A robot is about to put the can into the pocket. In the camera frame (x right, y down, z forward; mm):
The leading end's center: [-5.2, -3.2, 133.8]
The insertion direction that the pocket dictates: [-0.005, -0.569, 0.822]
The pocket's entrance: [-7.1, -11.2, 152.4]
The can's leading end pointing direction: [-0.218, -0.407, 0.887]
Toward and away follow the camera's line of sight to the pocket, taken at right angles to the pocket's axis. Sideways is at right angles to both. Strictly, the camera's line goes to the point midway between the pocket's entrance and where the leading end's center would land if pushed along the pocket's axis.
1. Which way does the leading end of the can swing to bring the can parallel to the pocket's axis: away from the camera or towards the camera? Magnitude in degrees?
11° towards
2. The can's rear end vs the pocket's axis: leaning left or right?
Right
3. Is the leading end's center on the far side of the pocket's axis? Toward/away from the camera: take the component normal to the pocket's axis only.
No
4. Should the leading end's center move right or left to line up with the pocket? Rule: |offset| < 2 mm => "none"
none
